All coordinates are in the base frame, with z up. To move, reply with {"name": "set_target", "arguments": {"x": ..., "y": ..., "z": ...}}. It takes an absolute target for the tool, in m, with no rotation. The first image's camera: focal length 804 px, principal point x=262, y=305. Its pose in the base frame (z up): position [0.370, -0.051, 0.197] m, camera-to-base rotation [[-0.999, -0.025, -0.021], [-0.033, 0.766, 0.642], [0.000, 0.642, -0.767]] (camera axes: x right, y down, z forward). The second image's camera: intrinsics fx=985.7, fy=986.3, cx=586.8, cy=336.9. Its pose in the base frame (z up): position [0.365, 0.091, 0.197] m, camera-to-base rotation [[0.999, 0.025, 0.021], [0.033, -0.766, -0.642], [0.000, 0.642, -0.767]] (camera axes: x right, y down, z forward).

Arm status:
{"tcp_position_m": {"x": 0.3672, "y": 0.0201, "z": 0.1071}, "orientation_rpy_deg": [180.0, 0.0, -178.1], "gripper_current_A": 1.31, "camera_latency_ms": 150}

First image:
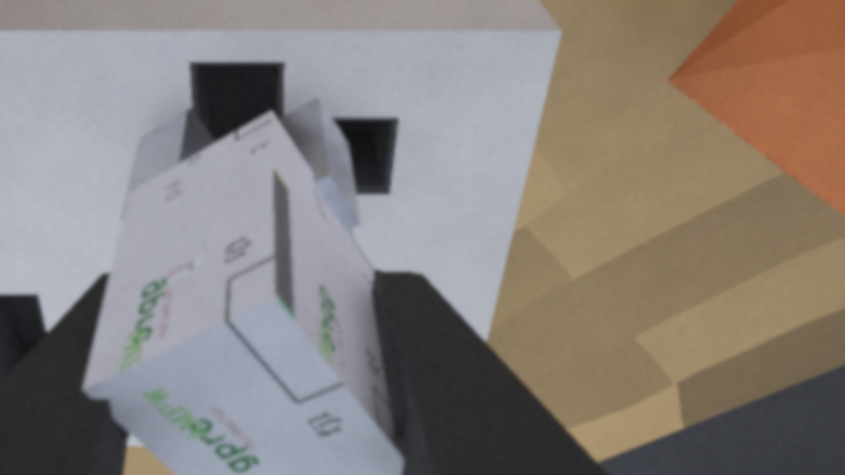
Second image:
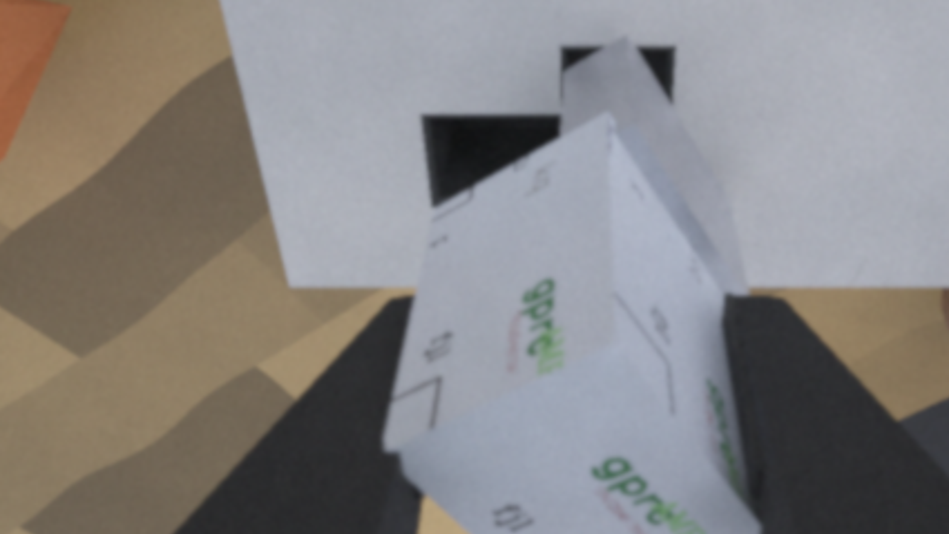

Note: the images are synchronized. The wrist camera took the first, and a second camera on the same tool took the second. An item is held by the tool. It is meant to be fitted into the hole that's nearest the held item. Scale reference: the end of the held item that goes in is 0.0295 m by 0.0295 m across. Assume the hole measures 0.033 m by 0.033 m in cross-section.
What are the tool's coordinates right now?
{"x": 0.3672, "y": 0.0201, "z": 0.1071}

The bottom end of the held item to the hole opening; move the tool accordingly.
{"name": "set_target", "arguments": {"x": 0.3610, "y": 0.0201, "z": 0.1065}}
